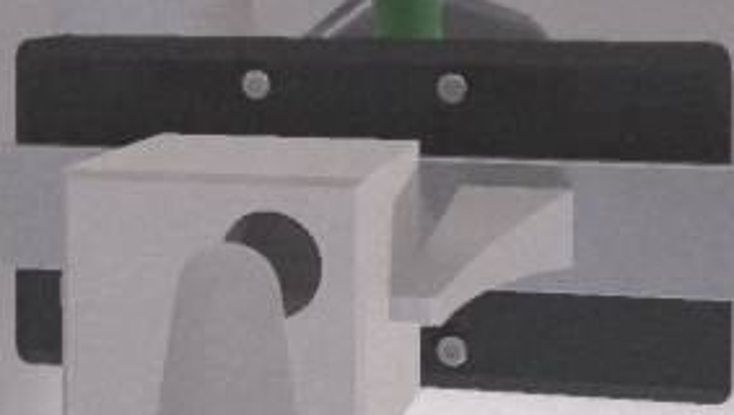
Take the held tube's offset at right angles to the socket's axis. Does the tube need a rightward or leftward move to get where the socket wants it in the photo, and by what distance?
Leftward, 2 mm

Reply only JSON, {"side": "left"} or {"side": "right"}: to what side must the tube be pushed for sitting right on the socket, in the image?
{"side": "left"}

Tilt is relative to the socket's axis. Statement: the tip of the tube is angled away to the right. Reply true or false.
false

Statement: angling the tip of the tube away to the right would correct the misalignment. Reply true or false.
true

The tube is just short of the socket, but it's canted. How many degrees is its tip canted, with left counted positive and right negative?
+12.5°

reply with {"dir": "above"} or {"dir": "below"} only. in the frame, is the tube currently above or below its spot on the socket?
{"dir": "above"}

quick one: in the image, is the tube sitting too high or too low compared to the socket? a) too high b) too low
a

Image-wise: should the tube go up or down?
Down
